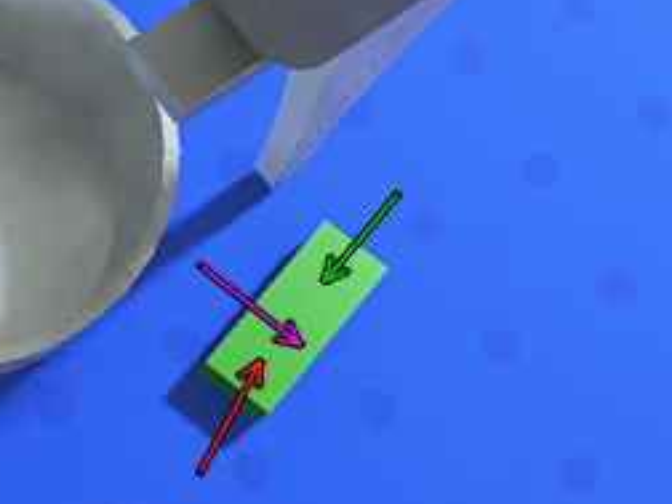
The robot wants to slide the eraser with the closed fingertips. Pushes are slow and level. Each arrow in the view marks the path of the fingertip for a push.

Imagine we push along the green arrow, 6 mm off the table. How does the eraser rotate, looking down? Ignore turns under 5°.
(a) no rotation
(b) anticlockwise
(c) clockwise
a
